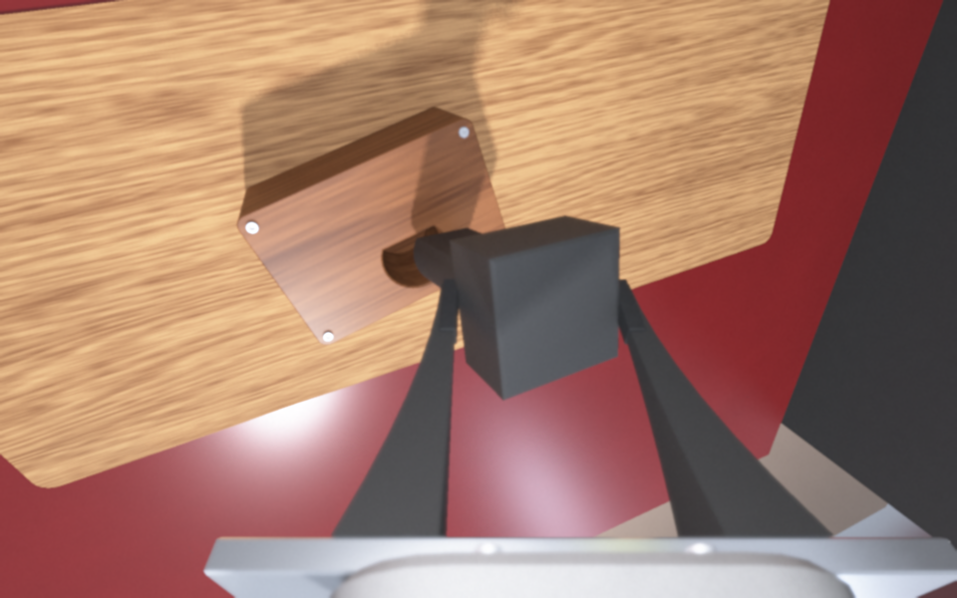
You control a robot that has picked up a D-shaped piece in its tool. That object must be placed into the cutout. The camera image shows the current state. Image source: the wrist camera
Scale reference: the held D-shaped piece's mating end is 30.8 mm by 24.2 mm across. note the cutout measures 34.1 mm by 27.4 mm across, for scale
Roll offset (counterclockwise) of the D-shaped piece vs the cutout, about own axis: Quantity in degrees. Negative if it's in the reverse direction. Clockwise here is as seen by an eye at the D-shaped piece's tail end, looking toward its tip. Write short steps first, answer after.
Across its tip, its midline runs from (441, 225) to (448, 275)
Matched to the cutout, that would run from (434, 228) to (454, 272)
So it's rolled about 17° clockwise
Answer: -17
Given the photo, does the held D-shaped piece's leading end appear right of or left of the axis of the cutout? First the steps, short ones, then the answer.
Tip at (444, 250), cutout at (417, 255)
Gap along the axis ≈ 13.2 mm
Pushed straight in, it lands at (437, 240)
Its miss has a component of 20.7 px right
Scale that way ≈ 1.98 px/mm
Offset = 20.7 / 1.98 = 10.5 mm
Answer: right
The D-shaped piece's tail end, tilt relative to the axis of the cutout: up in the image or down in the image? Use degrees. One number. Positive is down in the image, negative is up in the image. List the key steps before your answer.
Tip at (444, 250)
50 mm back along its center line: (494, 277)
If it were straight, that would be at (484, 300)
The difference has a component of 19.6 px up in the image
At about 2.35 px/mm, that's 19.6 / 2.35 = 8.3 mm
Its tail end leans asin(8.3 / 50) = 10° that way, so its tip points down in the image
Answer: -10
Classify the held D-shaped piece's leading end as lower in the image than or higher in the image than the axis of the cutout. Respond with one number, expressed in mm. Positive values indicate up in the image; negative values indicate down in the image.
6.4
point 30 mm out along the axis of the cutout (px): (434, 282)
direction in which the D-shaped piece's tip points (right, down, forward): [-0.43, -0.29, 0.85]
